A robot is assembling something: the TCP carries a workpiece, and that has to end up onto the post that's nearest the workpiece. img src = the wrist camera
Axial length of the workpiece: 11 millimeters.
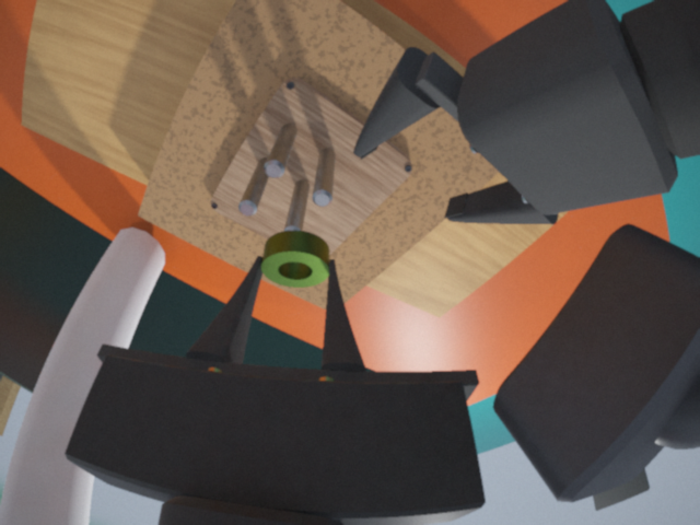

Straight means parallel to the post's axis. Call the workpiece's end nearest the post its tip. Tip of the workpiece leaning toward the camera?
Yes

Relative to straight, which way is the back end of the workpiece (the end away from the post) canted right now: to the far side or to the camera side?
Far side

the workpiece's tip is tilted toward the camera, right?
yes

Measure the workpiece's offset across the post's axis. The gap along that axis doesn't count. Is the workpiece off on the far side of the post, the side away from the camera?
No

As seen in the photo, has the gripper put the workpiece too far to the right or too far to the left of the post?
It has put it too far to the left.

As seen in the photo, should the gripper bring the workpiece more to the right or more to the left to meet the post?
It should bring it more to the right.
